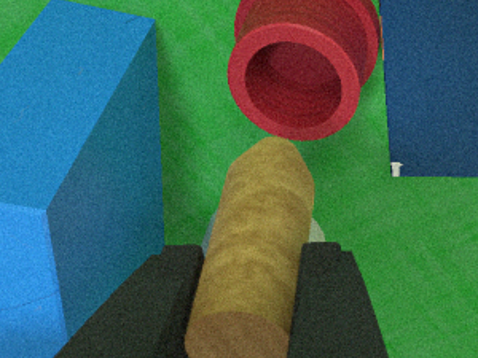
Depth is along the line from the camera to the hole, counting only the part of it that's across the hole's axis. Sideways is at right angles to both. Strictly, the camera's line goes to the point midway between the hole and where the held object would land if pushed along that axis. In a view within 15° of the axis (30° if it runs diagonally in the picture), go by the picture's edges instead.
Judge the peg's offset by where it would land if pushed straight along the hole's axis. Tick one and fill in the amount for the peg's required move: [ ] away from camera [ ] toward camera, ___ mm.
Away from camera, 1.3 mm
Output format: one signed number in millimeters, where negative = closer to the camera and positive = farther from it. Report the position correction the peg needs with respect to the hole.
1.3
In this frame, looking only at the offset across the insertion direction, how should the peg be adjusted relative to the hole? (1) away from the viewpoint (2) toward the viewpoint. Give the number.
1
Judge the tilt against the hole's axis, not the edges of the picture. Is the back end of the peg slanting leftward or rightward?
It slants rightward.
